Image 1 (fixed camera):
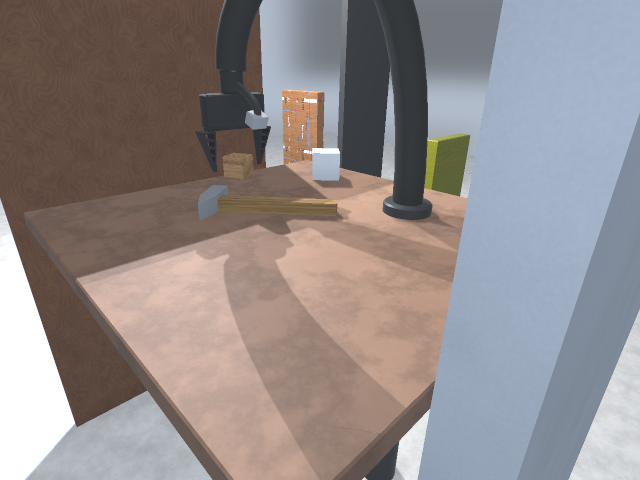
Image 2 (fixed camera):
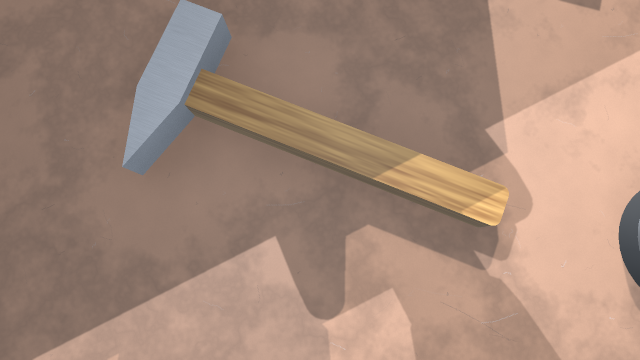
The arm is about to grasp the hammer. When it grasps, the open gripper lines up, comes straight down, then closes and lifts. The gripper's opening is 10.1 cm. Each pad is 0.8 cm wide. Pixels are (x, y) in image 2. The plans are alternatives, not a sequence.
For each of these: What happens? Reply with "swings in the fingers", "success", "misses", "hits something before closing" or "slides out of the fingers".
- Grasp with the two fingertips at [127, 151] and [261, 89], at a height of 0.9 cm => slides out of the fingers
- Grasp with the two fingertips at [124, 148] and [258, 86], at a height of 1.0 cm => slides out of the fingers
